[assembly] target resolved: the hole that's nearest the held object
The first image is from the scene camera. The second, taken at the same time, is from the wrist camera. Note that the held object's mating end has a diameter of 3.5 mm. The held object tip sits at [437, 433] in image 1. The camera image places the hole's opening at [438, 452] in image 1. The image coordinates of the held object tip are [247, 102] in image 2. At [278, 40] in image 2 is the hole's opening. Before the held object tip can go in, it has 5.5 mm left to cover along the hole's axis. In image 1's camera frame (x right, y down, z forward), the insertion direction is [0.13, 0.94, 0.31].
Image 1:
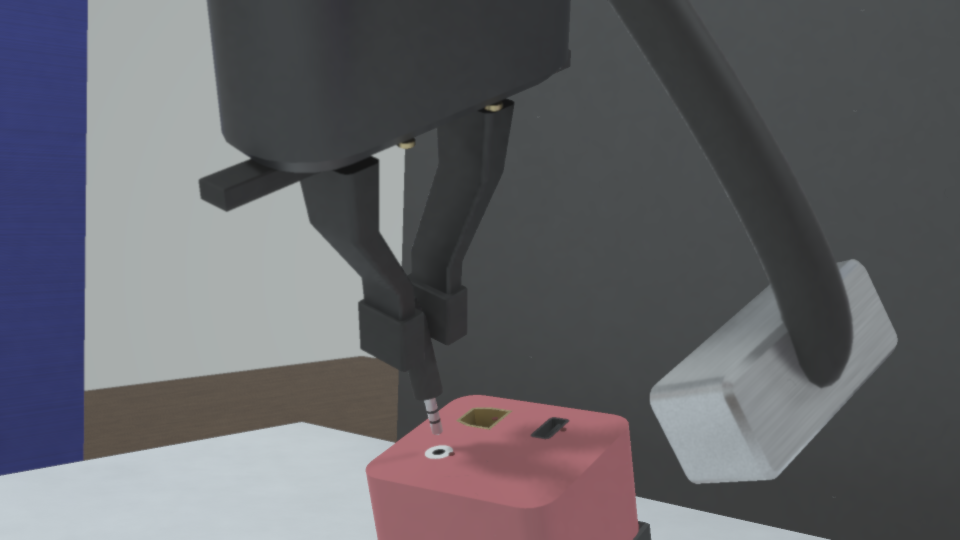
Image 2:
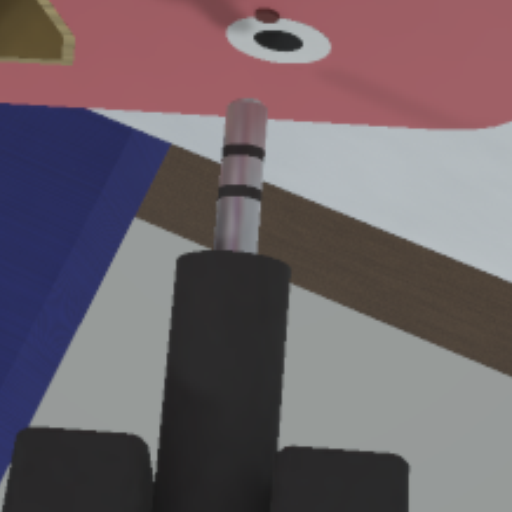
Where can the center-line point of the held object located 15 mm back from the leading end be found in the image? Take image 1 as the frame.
[427, 390]
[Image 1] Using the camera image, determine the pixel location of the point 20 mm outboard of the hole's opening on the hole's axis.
[429, 393]
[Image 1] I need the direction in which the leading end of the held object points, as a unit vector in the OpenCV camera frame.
[0.20, 0.92, 0.33]
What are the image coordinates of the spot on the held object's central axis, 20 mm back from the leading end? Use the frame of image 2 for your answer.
[227, 338]
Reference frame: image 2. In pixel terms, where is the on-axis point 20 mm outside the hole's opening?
[242, 267]
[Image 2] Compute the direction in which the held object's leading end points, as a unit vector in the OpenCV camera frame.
[0.08, -0.95, 0.31]
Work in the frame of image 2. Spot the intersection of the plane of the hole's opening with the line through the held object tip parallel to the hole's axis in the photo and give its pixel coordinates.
[257, 43]
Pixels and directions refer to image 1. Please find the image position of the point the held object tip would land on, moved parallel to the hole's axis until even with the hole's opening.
[440, 449]
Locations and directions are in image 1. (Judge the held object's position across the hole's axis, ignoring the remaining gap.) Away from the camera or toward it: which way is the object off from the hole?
away
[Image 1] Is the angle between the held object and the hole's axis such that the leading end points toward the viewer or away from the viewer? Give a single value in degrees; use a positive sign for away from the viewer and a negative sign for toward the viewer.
1.1
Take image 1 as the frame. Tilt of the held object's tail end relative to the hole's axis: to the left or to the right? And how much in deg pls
4.3° left
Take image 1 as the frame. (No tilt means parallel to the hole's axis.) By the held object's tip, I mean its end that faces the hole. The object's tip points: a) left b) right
b
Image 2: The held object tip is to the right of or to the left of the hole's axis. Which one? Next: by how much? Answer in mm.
2 mm left
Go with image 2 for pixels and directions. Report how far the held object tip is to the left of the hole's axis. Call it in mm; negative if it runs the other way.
2
